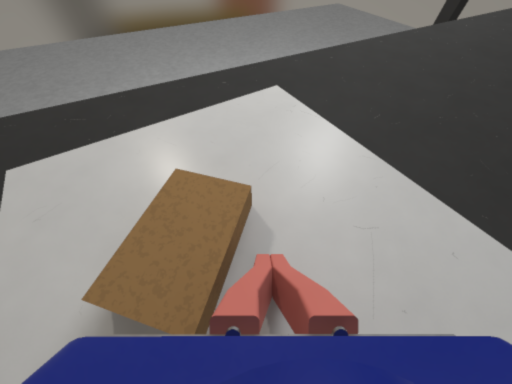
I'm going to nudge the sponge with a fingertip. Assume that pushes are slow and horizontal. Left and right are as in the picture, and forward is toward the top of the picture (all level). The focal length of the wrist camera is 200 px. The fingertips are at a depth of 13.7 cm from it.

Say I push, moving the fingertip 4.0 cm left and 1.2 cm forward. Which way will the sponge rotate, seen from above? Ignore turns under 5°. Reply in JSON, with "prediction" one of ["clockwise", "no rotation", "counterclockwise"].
{"prediction": "no rotation"}

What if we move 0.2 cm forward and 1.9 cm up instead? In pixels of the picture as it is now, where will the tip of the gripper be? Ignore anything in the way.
(271, 255)

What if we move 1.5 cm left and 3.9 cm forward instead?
(249, 217)

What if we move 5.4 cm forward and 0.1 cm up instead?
(267, 202)

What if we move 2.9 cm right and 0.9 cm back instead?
(314, 283)
